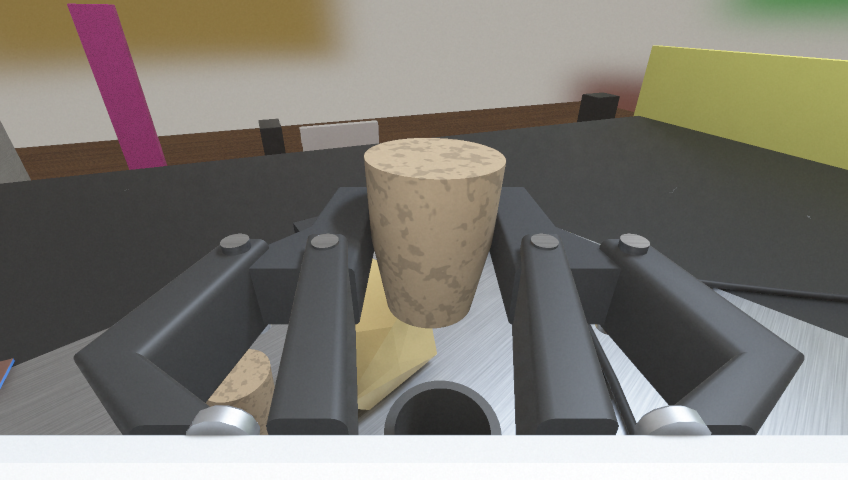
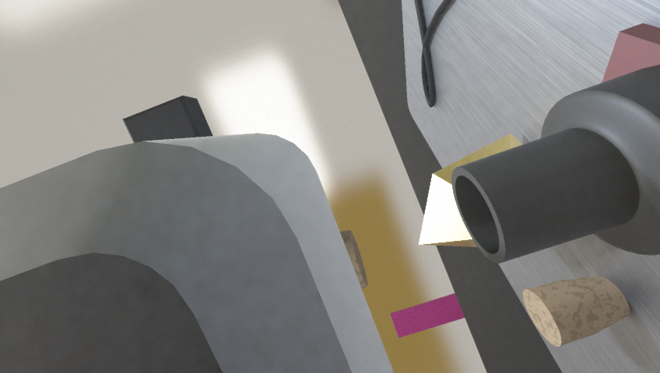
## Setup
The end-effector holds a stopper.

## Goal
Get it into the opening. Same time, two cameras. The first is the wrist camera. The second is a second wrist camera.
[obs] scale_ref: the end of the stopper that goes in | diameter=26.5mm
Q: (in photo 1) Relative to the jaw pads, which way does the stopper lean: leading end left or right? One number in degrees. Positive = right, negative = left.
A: -1
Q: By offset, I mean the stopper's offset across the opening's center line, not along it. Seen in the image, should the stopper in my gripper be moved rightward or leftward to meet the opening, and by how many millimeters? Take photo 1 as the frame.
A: Rightward, 5 mm
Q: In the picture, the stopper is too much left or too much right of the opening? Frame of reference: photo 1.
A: Too much left
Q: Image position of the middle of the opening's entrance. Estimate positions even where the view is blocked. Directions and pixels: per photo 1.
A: [442, 428]
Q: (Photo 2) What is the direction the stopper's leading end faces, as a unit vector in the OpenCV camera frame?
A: [0.94, -0.31, -0.10]
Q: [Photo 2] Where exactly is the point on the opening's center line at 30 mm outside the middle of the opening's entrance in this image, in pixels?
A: [387, 242]
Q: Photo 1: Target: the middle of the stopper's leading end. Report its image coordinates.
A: [429, 299]
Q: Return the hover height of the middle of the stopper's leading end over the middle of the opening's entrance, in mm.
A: 41 mm
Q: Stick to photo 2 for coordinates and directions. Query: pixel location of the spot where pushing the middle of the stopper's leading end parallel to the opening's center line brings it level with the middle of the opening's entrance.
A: [470, 220]
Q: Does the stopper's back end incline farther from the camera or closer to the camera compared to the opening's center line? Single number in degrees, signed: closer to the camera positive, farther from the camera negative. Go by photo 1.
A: -2
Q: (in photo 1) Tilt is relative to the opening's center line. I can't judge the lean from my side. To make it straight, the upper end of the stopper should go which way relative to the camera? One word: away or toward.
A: toward
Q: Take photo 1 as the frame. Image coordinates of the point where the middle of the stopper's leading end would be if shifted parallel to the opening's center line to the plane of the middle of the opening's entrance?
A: [426, 410]
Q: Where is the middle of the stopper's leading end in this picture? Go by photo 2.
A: [358, 257]
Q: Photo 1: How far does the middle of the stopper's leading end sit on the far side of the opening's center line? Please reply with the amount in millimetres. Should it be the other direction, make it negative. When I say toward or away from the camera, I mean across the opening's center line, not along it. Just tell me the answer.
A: 6
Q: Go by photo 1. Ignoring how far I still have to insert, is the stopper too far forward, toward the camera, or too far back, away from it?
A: It's too far back.
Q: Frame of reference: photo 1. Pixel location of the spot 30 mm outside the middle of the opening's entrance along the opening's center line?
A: [446, 351]
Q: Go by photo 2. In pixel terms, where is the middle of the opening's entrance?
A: [474, 214]
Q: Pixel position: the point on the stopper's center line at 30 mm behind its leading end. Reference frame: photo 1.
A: [433, 182]
